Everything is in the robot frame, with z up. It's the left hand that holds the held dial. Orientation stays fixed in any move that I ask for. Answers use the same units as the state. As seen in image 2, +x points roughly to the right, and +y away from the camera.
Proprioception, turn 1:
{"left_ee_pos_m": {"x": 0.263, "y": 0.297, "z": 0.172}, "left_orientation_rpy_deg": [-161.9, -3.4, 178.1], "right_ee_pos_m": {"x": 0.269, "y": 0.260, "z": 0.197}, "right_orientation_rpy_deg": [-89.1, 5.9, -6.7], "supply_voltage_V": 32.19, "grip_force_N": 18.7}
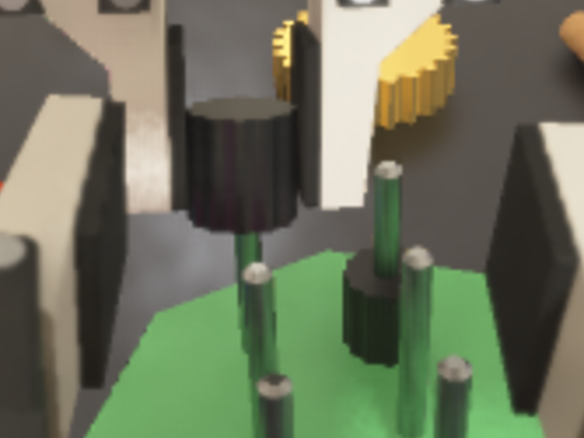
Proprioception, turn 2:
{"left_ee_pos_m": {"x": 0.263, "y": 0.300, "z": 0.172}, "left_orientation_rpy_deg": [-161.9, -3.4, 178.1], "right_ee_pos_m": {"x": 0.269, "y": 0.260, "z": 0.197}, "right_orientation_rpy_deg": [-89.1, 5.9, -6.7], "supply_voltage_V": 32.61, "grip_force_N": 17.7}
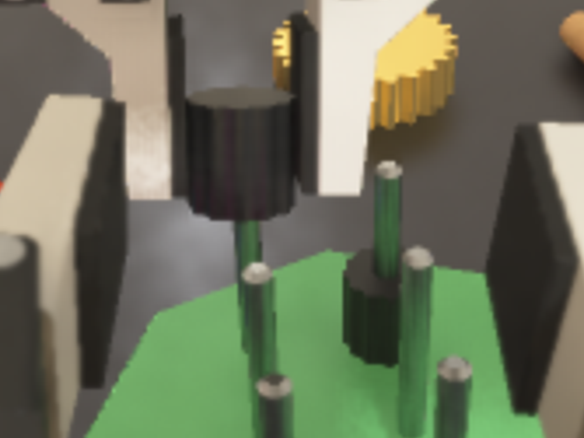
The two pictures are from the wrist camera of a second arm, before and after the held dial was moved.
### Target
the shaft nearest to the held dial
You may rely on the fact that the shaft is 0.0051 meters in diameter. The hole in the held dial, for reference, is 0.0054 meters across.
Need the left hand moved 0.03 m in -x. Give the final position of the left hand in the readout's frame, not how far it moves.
{"x": 0.233, "y": 0.300, "z": 0.172}
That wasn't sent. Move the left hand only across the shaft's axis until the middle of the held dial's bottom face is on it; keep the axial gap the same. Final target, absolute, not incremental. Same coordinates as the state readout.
{"x": 0.265, "y": 0.300, "z": 0.172}
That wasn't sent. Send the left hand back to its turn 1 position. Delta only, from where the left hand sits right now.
{"x": 0.000, "y": -0.003, "z": 0.000}
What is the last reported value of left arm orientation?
[-161.9, -3.4, 178.1]
